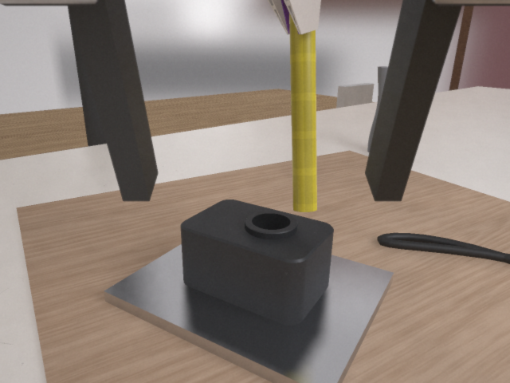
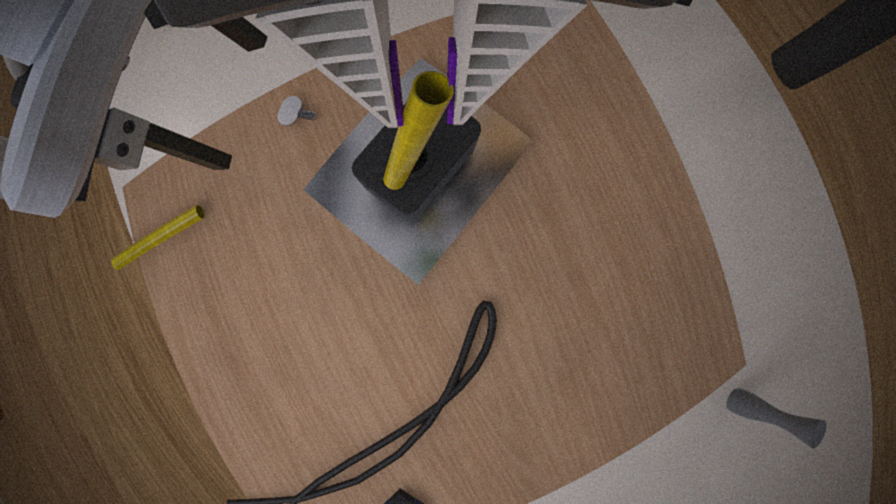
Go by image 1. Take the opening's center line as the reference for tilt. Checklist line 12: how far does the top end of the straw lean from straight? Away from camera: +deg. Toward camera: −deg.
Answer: 11°
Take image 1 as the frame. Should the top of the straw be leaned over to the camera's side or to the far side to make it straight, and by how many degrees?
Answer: To the camera's side, 11 degrees.
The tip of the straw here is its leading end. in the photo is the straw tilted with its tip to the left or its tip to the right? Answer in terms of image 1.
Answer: right
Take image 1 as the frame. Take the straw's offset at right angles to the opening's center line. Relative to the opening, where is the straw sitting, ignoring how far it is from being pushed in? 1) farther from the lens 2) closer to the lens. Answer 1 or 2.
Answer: 2
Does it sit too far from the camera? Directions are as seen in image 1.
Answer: No.
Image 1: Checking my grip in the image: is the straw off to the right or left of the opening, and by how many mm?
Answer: Right, 15 mm
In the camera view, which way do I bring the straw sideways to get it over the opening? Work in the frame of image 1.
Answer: To the left
